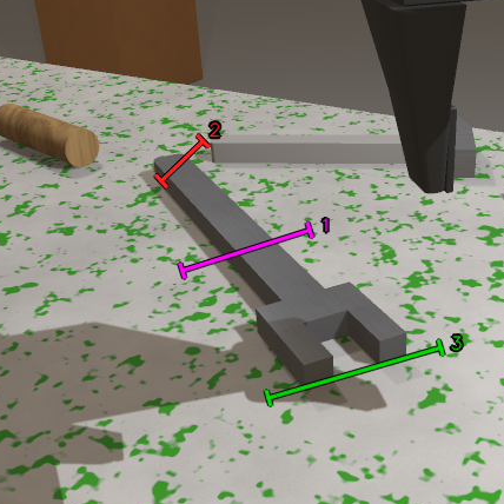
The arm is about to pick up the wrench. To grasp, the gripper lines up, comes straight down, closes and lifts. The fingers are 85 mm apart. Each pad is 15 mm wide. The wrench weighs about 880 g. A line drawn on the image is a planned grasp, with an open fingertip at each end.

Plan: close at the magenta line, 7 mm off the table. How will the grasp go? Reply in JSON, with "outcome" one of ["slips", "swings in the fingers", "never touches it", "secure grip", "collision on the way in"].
{"outcome": "secure grip"}
